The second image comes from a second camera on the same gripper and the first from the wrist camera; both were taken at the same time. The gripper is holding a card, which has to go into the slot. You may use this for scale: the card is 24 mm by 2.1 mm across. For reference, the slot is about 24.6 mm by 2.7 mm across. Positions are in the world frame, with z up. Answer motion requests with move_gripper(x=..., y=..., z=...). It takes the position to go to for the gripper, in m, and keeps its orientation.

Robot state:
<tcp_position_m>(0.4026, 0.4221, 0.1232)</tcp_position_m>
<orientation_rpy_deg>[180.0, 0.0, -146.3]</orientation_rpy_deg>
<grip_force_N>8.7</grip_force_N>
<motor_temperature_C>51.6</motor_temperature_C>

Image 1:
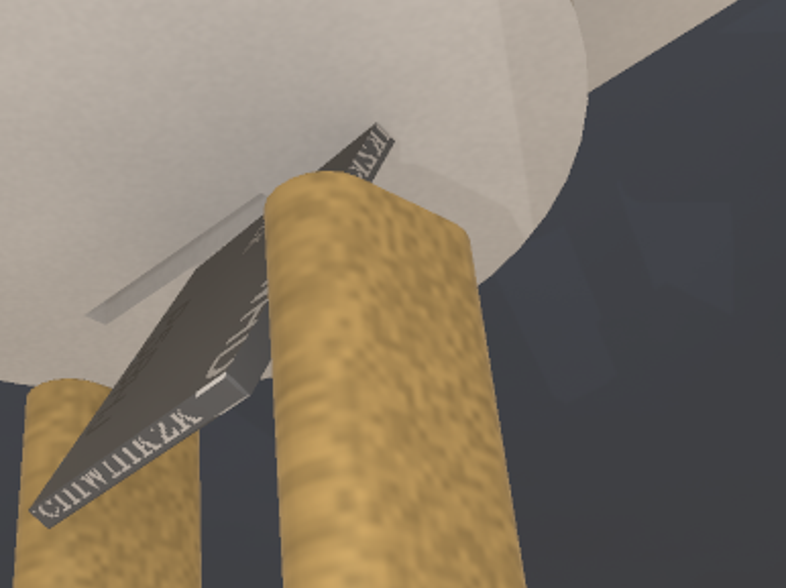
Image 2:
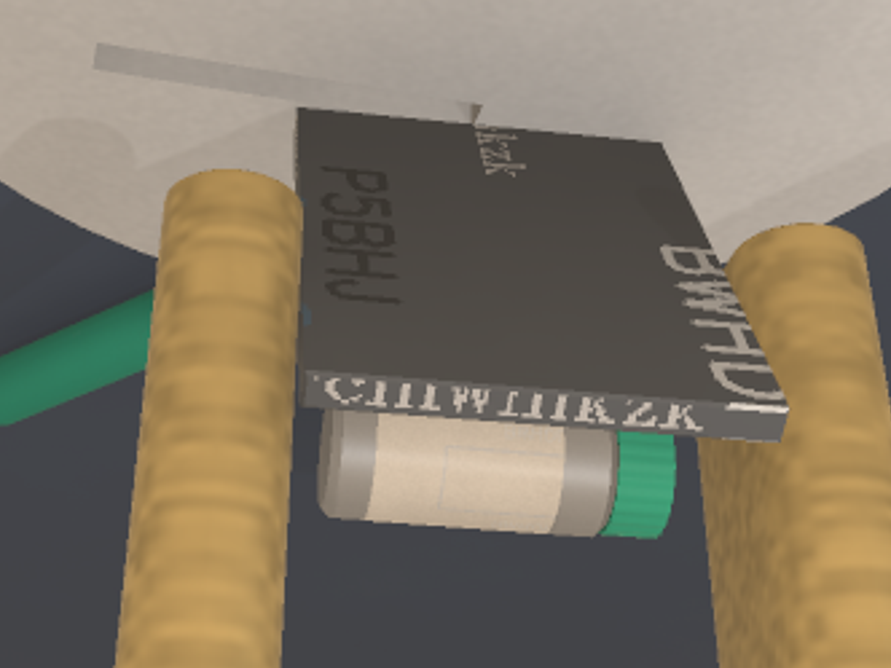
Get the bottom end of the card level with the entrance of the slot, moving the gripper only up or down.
move_gripper(x=0.4026, y=0.4221, z=0.1226)

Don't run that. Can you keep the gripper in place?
move_gripper(x=0.4026, y=0.4221, z=0.1232)
